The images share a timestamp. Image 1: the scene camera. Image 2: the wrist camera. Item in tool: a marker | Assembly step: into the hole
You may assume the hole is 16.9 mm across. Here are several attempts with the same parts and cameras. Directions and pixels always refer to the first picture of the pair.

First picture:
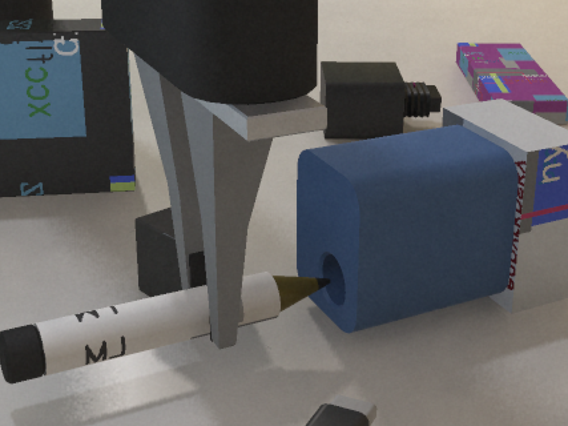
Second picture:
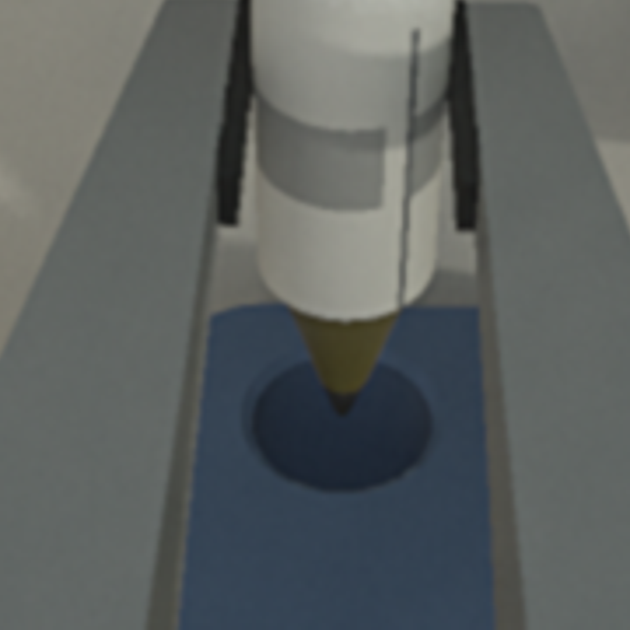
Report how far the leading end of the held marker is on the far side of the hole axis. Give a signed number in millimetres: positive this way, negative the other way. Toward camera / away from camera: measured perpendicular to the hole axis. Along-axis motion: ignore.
0

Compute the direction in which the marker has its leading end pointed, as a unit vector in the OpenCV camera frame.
[0.86, -0.16, 0.48]

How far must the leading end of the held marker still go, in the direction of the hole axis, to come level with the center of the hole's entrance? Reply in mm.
1 mm

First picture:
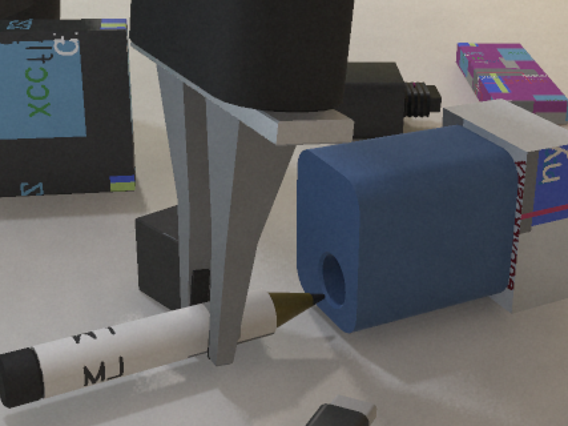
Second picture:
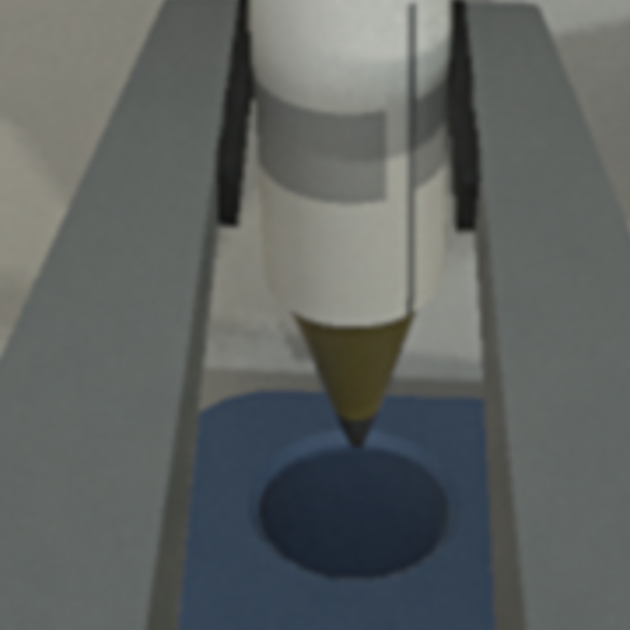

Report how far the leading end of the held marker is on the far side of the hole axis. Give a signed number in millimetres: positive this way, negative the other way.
3

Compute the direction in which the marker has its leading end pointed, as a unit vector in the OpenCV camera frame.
[0.84, -0.17, 0.51]

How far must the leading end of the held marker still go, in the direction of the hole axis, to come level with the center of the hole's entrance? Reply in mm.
3 mm

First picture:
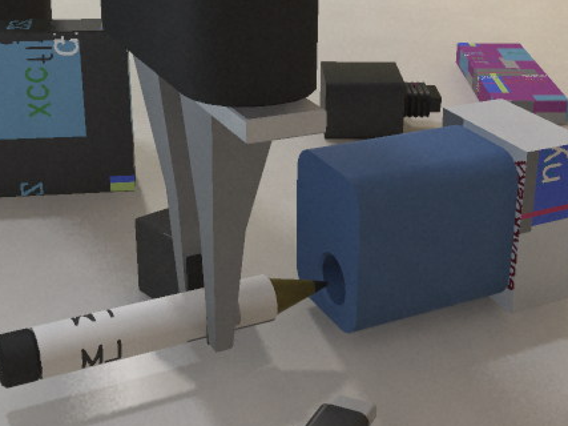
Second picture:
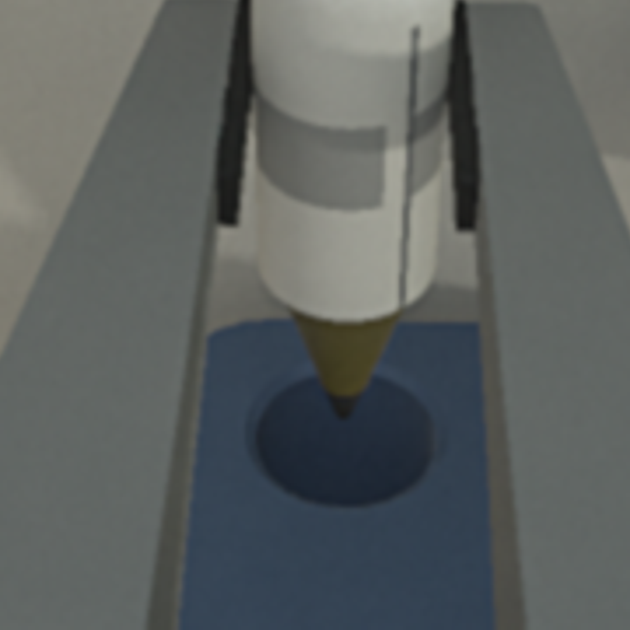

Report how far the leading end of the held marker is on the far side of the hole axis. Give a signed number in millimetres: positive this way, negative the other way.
0

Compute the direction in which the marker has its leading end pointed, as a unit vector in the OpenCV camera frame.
[0.86, -0.16, 0.48]

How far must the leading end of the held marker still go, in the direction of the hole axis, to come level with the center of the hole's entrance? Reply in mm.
2 mm

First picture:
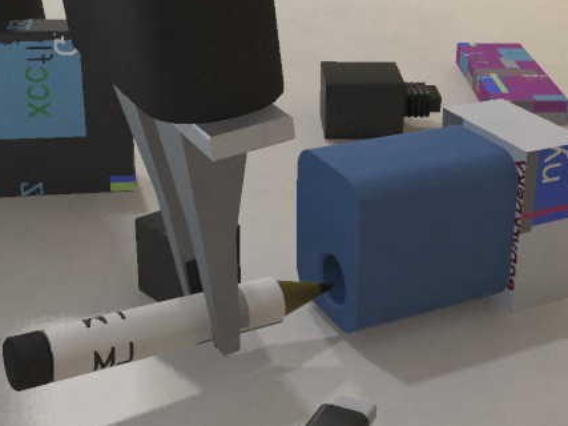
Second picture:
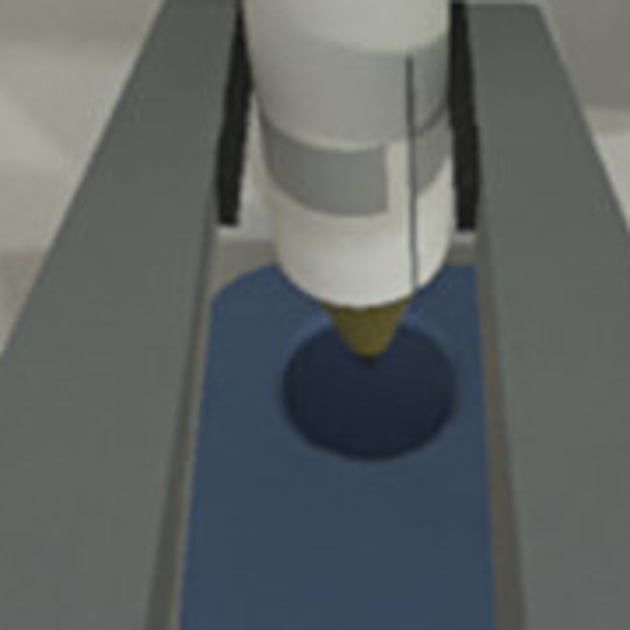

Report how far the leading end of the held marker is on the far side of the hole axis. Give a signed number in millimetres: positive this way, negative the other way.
1

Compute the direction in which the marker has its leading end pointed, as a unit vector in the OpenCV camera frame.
[0.83, -0.15, 0.54]

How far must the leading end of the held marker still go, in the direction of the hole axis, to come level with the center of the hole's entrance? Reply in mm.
0 mm

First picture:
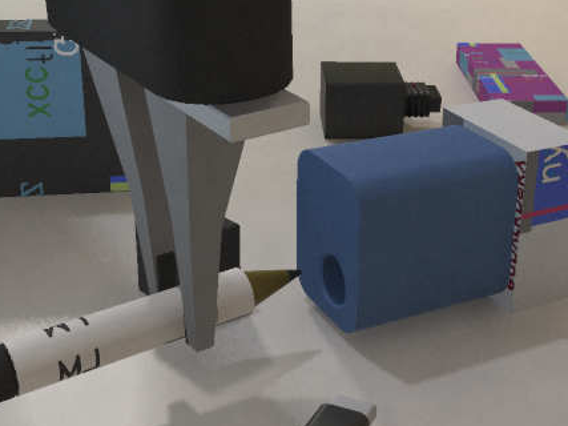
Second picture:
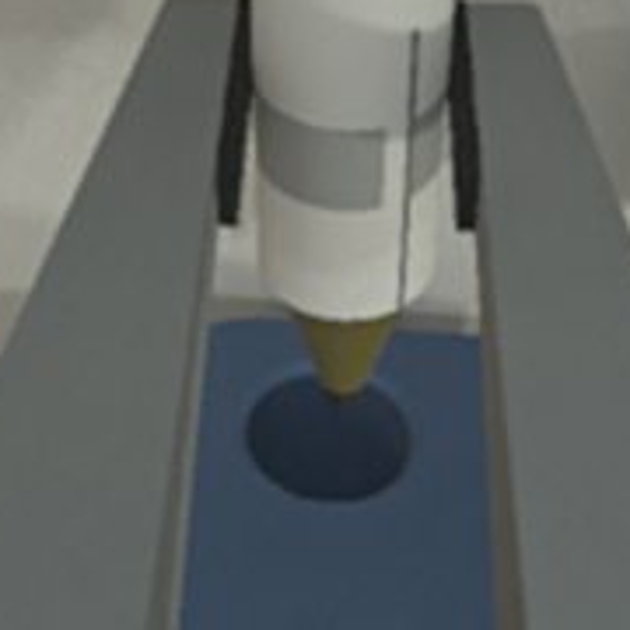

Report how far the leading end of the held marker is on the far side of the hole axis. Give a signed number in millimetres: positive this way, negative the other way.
-3

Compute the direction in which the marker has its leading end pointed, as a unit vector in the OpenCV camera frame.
[0.80, -0.23, 0.55]

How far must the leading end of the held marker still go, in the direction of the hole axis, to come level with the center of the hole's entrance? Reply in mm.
11 mm

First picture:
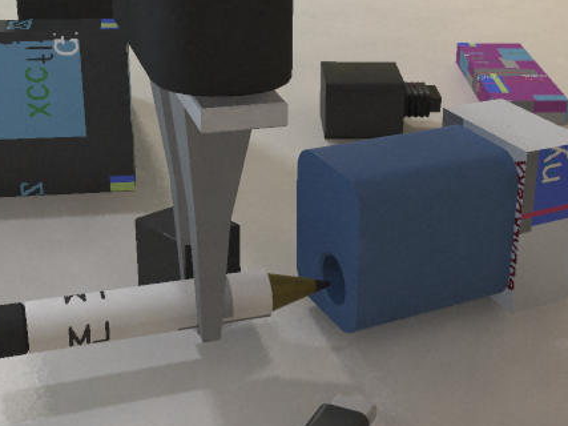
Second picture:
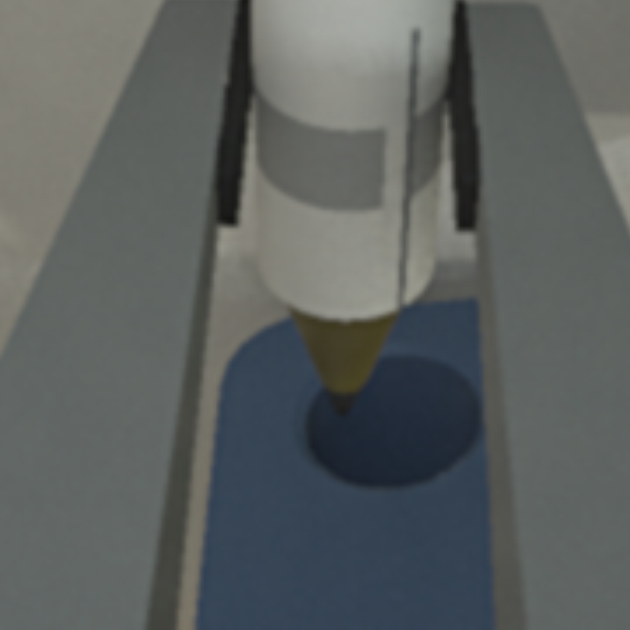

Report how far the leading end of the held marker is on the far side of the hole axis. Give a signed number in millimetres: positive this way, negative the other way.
-5

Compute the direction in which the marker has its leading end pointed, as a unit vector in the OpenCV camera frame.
[0.93, -0.10, 0.36]

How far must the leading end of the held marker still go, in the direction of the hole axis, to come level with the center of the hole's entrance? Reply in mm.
3 mm
